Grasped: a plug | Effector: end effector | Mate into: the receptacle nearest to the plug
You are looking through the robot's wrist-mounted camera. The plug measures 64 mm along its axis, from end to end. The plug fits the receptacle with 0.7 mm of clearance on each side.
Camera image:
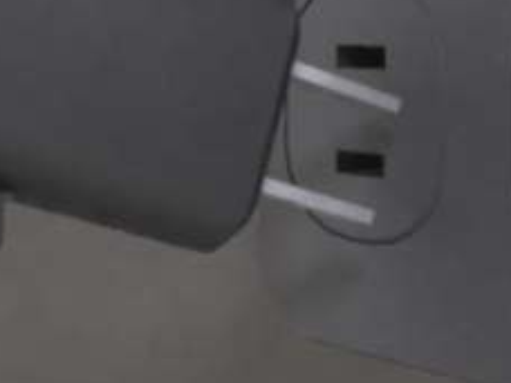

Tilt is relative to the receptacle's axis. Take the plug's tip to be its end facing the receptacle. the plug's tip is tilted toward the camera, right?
yes

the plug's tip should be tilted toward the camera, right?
no

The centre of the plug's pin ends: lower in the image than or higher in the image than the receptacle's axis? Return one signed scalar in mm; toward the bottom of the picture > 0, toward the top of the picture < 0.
+5.9

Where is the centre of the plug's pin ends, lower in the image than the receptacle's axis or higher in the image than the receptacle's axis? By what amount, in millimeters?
Lower, 5.9 mm

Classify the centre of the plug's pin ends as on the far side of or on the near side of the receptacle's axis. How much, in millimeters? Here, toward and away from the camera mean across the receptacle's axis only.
Near side, 5.9 mm

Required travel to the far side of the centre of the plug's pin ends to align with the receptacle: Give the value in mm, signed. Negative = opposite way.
+5.9

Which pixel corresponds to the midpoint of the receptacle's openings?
(359, 110)

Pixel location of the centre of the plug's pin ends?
(372, 160)

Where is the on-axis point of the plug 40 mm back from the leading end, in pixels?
(55, 55)

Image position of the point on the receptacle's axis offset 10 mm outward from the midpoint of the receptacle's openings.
(301, 114)

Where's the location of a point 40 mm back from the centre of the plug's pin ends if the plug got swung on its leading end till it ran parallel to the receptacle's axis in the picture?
(84, 190)

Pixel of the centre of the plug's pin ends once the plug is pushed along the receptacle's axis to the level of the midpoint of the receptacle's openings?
(403, 157)
